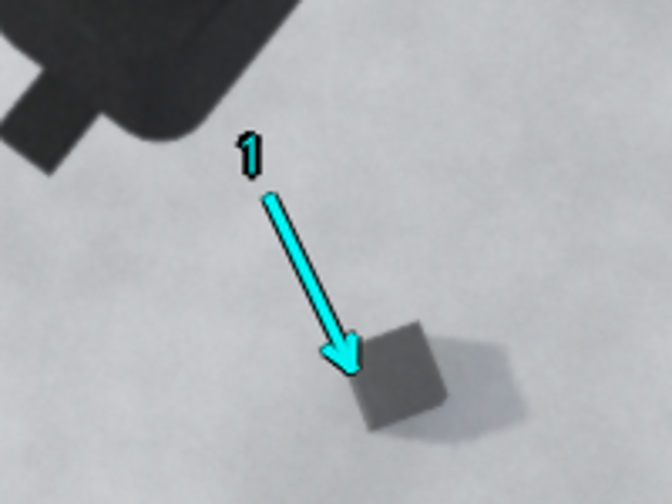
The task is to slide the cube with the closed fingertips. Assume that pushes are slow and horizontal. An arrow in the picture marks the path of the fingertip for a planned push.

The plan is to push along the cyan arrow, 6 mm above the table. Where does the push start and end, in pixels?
From (269, 198) to (351, 367)

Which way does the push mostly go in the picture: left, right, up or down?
down

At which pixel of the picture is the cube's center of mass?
(393, 377)

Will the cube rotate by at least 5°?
Yes
